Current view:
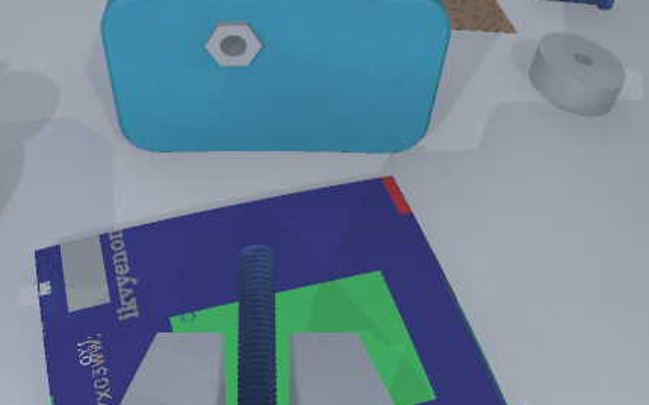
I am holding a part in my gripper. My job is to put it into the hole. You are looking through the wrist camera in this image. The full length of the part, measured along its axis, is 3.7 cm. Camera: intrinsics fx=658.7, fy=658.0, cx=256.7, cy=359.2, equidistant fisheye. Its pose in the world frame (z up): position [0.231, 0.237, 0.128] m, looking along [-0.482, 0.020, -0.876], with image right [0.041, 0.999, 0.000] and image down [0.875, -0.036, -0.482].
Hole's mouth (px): [233, 46]
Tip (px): [256, 254]
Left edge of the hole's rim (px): [220, 46]
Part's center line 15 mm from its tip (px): [256, 330]
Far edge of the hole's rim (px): [233, 56]
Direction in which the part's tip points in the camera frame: [0.00, -0.88, 0.48]
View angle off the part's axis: 52°
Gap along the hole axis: 65 mm
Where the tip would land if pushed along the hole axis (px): [256, 39]
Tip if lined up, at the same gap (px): [224, 261]
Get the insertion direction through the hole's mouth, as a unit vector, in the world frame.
[-1.00, 0.04, 0.00]
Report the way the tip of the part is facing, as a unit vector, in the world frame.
[-1.00, 0.04, 0.00]
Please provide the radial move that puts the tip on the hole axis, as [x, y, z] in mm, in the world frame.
[-0.2, -5.5, -1.9]
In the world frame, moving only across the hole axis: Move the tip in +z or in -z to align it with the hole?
-z
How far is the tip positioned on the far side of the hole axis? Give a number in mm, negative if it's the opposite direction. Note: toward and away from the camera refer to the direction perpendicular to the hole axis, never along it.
-2
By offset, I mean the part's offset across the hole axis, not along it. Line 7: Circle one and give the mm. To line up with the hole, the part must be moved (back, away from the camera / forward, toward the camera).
Back, away from the camera, 2 mm
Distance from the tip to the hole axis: 6 mm
